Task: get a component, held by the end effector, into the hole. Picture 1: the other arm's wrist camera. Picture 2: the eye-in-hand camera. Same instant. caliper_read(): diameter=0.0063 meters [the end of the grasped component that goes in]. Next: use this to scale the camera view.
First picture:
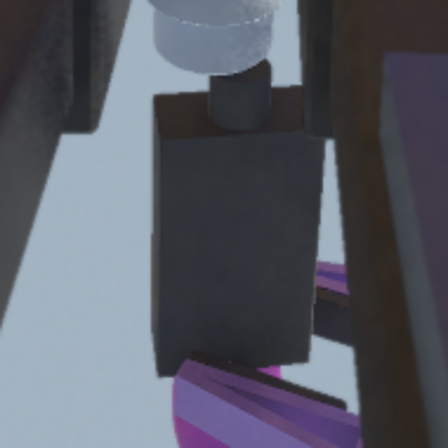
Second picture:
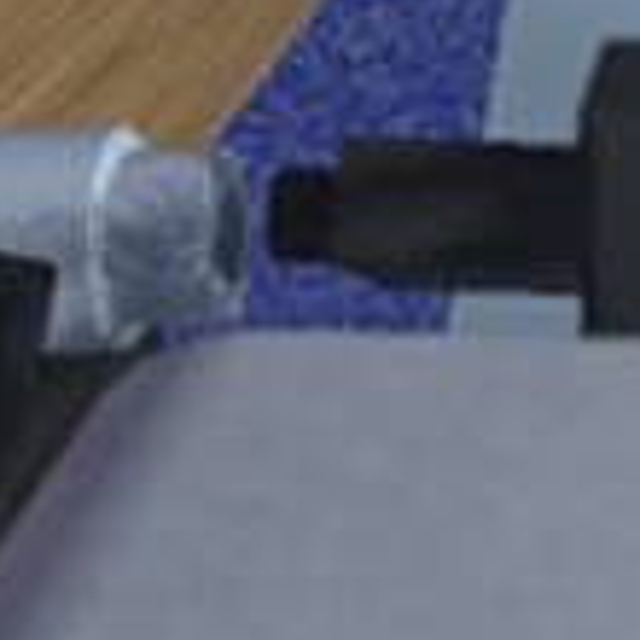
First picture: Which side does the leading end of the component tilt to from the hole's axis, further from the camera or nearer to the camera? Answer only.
Further
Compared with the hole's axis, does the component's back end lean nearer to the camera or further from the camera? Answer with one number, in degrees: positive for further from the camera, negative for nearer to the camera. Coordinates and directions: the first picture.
-3
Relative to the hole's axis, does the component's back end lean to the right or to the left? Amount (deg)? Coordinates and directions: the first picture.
Right, 1°
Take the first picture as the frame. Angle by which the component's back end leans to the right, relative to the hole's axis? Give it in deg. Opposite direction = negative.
1
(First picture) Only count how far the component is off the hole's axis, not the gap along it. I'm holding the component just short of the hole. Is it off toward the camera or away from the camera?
It's off away from the camera.
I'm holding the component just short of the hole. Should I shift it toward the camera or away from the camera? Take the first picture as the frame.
I should shift it toward the camera.
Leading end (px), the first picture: (240, 65)
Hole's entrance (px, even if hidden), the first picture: (212, 42)
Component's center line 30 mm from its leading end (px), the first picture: (231, 297)
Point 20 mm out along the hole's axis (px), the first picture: (205, 199)
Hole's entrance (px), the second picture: (231, 235)
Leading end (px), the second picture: (277, 214)
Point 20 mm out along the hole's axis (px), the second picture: (537, 228)
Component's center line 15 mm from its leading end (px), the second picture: (510, 221)
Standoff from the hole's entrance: 4 mm
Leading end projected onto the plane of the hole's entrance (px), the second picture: (219, 215)
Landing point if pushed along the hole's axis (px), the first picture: (242, 35)
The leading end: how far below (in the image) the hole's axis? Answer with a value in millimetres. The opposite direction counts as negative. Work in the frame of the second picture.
-1
